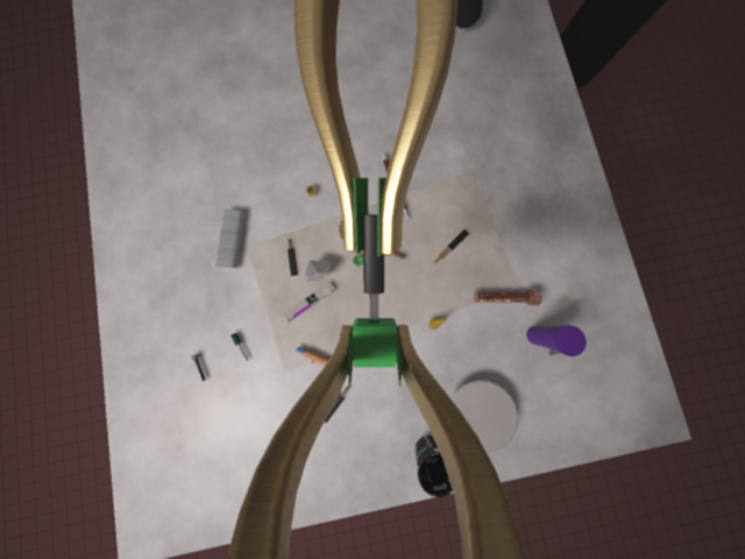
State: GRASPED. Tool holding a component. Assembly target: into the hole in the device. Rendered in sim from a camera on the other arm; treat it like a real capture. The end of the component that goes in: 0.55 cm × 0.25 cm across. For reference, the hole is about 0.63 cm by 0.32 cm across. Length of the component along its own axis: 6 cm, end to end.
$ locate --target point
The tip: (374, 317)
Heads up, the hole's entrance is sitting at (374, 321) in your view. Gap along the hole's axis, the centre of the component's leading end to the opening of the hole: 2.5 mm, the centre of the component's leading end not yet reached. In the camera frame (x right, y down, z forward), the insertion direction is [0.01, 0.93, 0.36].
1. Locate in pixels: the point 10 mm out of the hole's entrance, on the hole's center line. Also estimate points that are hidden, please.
(374, 306)
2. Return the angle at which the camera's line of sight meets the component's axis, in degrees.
60 degrees
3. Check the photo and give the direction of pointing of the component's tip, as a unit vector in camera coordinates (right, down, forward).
[0.00, 0.93, 0.36]
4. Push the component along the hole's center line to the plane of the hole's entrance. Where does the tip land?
(374, 321)
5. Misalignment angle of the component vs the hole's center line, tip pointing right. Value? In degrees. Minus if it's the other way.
0
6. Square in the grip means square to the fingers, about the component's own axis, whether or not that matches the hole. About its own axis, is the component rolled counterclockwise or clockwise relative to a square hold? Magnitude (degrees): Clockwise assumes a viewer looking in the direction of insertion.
Hard to tell from this view: somewhere between 0 degrees and 58 degrees counterclockwise. I'd look again from closer, or from another side.
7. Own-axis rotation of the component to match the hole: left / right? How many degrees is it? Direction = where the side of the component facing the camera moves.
Unclear from this view: somewhere between 16 degrees left and 42 degrees right. A closer look or another angle would help.
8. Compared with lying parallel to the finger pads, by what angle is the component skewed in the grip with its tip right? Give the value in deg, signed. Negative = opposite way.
0
